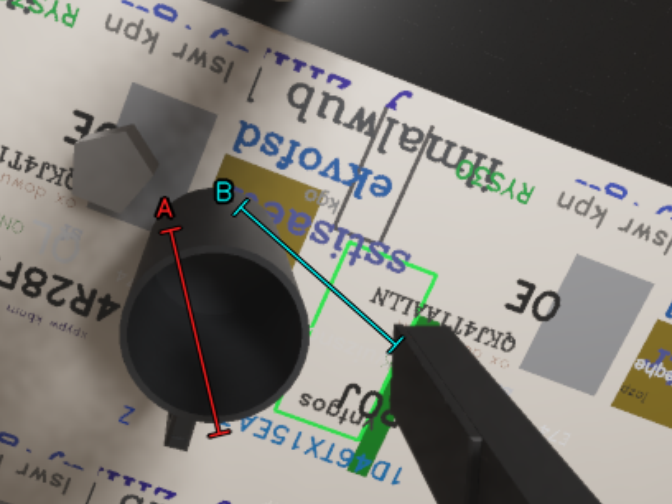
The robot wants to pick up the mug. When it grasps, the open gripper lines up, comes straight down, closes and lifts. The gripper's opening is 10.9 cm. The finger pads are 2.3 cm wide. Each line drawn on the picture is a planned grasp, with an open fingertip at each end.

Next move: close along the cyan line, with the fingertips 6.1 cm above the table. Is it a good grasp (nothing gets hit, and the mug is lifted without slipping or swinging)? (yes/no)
no
